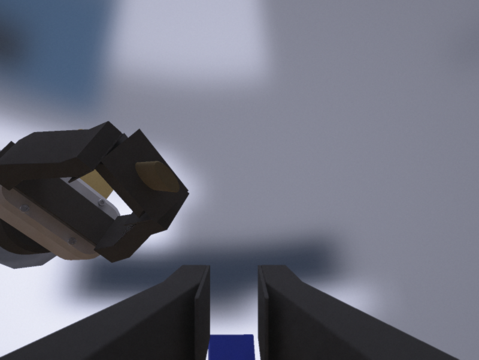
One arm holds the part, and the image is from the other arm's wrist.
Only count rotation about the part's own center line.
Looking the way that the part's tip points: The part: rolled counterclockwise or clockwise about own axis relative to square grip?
counterclockwise
